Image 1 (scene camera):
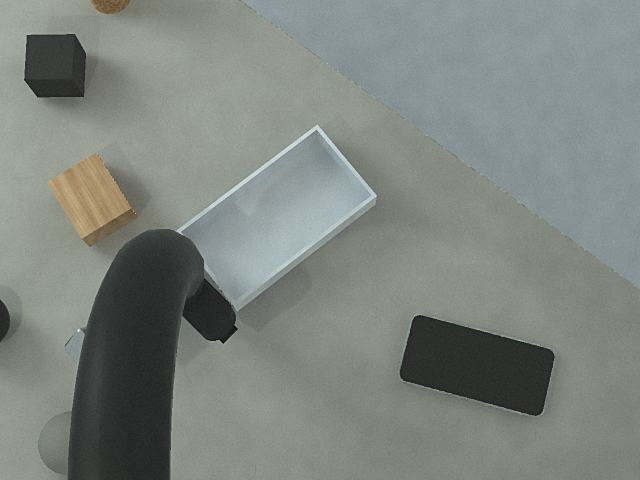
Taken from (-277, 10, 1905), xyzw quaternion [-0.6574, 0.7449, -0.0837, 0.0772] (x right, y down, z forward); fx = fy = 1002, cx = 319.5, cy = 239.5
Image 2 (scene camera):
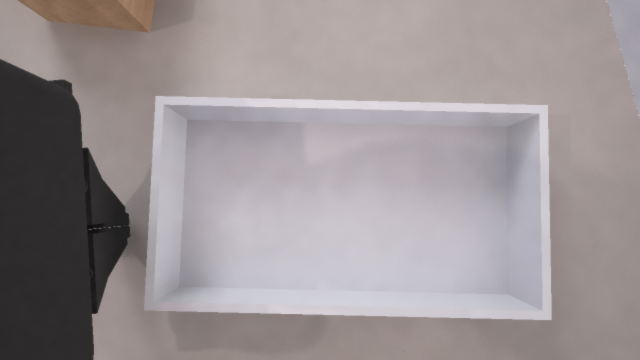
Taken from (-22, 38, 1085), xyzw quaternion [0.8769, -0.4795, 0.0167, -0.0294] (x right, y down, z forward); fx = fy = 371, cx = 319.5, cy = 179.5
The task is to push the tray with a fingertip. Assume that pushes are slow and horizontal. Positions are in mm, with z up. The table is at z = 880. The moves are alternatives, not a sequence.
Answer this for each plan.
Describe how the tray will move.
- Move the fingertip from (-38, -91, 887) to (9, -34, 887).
It slides, and turns counterclockwise by about 30° (seen from above).
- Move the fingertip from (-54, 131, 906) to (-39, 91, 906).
It slides along with almost no turn.
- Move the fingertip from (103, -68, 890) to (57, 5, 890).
It slides, and turns counterclockwise by about 10° (seen from above).
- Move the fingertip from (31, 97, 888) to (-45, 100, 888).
It slides, and turns counterclockwise by about 30° (seen from above).
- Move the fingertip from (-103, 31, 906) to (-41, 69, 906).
It slides, and turns clockwise by about 30° (seen from above).
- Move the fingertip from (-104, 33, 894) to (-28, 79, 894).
It slides, and turns clockwise by about 40° (seen from above).
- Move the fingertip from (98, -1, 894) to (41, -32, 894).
It slides, and turns clockwise by about 25° (seen from above).
